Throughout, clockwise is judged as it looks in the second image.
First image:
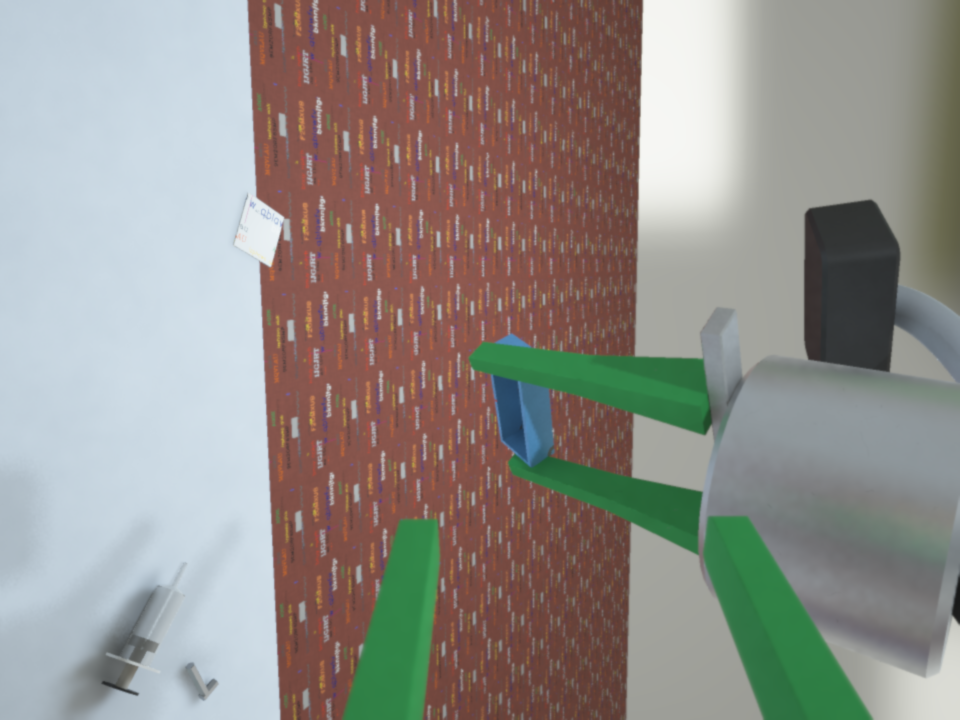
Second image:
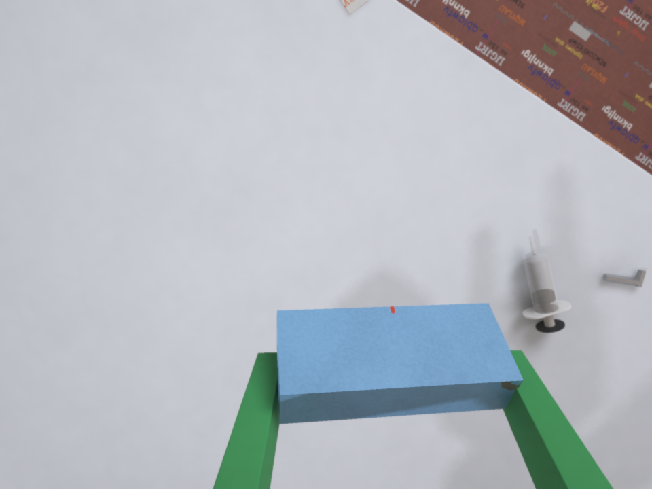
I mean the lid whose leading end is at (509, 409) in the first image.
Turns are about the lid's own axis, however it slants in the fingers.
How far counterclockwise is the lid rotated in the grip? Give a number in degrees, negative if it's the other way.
+7
